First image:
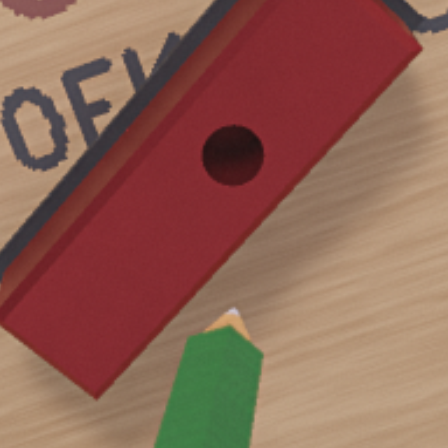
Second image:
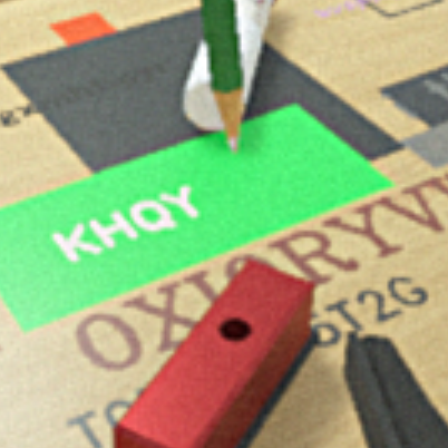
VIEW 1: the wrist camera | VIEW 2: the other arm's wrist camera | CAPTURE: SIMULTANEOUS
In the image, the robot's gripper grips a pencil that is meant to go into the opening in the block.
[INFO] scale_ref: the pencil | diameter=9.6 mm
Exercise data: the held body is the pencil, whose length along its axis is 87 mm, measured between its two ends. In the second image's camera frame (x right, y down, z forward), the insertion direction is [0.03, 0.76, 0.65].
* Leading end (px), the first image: (233, 312)
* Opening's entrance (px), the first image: (233, 155)
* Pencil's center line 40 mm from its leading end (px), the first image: (204, 441)
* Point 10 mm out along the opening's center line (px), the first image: (235, 173)
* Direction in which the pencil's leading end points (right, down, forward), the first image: [0.11, -0.35, 0.93]
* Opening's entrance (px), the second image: (235, 329)
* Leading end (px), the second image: (234, 151)
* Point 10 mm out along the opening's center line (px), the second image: (236, 305)
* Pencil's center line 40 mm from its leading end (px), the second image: (218, 2)
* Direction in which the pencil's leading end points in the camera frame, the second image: [0.14, 0.79, 0.59]
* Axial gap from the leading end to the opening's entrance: 64.7 mm
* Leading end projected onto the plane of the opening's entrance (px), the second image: (228, 332)
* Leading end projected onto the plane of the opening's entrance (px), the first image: (219, 160)
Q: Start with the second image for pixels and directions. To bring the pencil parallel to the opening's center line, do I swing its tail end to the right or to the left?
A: Right
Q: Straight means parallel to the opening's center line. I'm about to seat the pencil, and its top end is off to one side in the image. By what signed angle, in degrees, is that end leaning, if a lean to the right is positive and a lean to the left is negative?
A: -7°
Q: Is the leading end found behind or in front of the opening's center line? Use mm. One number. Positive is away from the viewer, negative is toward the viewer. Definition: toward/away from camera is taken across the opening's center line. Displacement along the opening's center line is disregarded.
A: -1.4
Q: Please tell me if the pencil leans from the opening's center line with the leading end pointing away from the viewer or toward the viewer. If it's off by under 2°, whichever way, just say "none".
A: Toward
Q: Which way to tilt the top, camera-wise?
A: Toward the camera.
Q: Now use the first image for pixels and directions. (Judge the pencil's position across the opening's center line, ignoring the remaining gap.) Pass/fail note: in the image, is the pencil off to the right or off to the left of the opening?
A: Off to the left
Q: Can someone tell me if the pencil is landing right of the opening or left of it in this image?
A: It's landing left of it.
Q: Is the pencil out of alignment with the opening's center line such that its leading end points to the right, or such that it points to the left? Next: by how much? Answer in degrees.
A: Right, 5°
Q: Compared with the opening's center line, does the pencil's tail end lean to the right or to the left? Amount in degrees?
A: Left, 5°
